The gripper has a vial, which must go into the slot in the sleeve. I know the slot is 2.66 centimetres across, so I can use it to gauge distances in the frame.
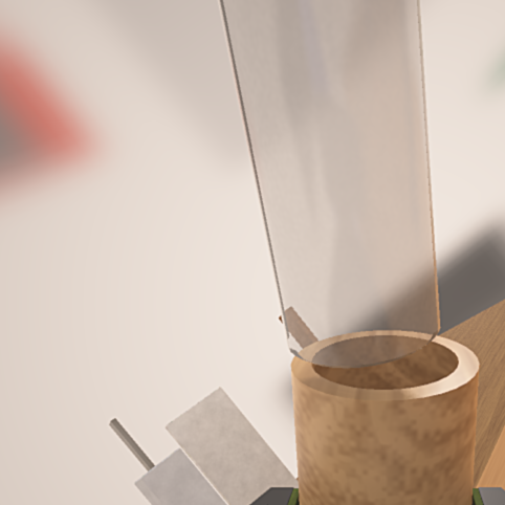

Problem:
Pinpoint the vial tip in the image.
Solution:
x=365, y=335
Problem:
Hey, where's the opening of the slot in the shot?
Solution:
x=385, y=357
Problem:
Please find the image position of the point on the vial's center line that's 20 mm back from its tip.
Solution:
x=348, y=210
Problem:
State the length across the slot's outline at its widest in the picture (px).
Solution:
147
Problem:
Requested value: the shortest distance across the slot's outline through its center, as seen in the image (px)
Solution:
54
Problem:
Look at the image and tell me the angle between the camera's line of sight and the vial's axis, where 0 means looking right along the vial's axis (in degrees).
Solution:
67.0
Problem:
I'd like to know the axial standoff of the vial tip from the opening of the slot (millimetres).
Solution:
6.5
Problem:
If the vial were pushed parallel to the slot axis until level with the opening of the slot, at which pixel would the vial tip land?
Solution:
x=365, y=372
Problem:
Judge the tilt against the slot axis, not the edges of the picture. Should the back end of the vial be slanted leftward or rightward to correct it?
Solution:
It should be slanted rightward.
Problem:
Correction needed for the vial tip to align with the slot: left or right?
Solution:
right
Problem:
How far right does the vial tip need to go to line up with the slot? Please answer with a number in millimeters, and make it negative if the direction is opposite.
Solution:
3.5
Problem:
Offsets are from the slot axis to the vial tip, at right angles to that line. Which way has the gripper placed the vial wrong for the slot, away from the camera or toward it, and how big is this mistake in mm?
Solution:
Toward the camera, 6.5 mm.
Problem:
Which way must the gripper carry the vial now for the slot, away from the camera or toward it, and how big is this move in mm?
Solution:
Away from the camera, 6.5 mm.
